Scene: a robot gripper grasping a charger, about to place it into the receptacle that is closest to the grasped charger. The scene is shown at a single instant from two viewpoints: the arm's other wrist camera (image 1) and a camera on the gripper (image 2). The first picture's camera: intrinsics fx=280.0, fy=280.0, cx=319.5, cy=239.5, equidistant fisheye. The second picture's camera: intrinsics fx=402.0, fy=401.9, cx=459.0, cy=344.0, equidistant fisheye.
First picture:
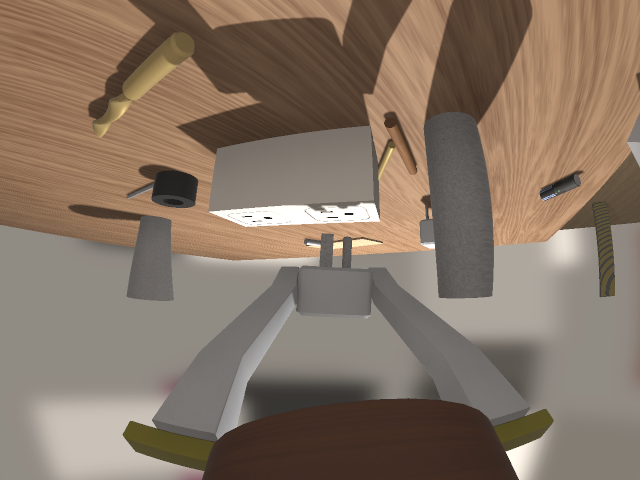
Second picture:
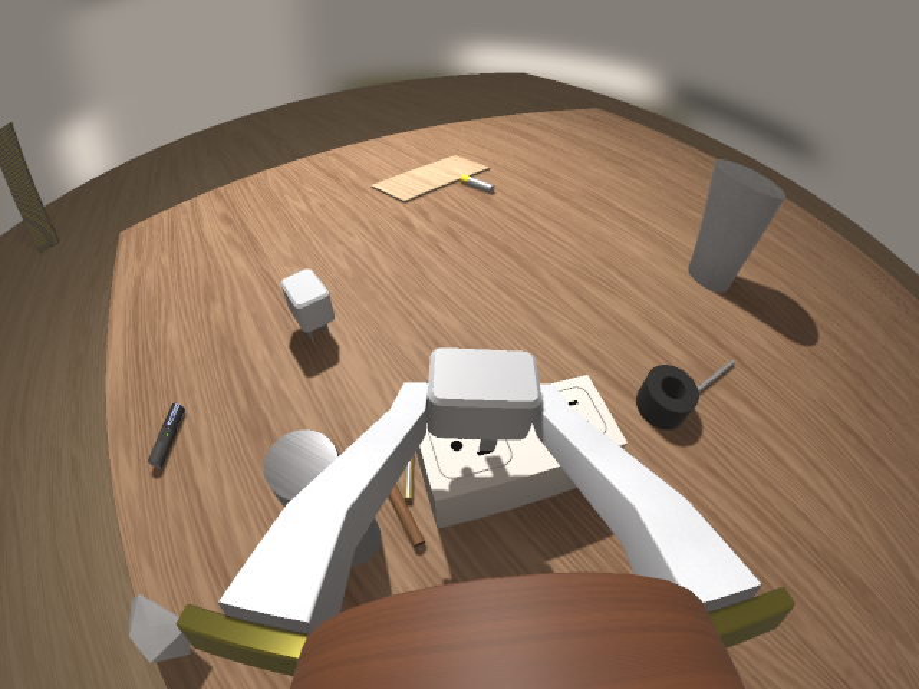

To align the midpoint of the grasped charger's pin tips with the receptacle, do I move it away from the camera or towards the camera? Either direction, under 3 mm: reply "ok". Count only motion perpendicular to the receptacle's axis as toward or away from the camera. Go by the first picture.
away
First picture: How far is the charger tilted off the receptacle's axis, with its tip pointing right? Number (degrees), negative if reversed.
+2.0
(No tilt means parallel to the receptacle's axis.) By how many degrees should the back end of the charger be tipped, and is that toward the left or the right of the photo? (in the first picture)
2.0°, toward the right.
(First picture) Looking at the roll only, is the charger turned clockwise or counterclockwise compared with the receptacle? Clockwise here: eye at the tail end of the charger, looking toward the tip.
clockwise
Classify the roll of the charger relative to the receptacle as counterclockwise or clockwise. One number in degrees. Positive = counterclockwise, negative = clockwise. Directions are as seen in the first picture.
-16.4
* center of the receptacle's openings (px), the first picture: (338, 214)
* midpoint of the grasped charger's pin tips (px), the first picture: (336, 236)
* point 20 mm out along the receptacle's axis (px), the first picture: (338, 250)
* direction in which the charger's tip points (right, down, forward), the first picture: [0.06, -0.98, 0.18]
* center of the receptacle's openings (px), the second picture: (469, 442)
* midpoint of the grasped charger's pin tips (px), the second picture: (473, 435)
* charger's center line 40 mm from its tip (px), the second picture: (484, 376)
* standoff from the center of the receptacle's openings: 13.2 mm
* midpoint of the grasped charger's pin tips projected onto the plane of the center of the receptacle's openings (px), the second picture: (472, 450)
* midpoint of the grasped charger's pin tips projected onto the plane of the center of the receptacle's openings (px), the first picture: (337, 212)
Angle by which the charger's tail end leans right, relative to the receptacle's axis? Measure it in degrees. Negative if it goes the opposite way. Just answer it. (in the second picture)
+2.2
